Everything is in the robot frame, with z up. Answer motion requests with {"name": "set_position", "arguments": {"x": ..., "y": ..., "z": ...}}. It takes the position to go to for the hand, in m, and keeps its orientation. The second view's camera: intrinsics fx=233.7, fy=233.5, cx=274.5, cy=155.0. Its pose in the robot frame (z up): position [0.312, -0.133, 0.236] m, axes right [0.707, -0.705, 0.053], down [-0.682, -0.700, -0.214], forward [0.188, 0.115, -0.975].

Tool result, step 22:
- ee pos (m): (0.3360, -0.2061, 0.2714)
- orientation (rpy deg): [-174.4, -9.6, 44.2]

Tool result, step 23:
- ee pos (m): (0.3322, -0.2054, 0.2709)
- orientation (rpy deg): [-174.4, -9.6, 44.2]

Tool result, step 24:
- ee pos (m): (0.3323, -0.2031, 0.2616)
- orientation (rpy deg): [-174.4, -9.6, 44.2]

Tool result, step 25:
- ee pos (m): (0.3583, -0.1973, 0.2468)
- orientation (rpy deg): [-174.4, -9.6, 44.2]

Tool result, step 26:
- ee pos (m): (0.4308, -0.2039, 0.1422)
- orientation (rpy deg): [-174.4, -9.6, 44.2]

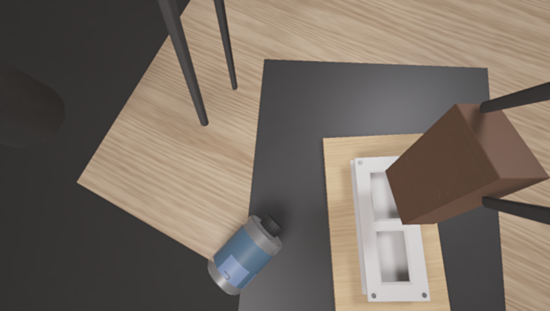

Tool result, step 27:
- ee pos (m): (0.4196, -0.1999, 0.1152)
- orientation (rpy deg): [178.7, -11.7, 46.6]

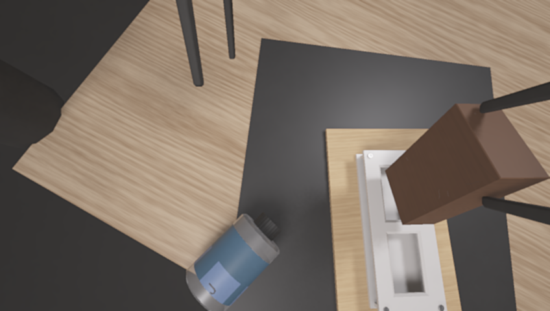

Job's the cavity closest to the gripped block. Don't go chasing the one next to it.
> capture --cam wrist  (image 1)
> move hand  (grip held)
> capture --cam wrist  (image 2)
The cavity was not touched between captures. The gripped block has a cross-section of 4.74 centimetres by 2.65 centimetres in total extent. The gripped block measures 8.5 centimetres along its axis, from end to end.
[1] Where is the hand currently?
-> (0.4196, -0.1999, 0.1152)

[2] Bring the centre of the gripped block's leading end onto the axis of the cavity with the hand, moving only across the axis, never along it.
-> {"name": "set_position", "arguments": {"x": 0.4250, "y": -0.1996, "z": 0.1152}}

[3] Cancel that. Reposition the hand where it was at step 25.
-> {"name": "set_position", "arguments": {"x": 0.3583, "y": -0.1973, "z": 0.2468}}

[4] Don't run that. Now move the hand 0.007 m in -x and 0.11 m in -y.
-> {"name": "set_position", "arguments": {"x": 0.4126, "y": -0.3099, "z": 0.1152}}
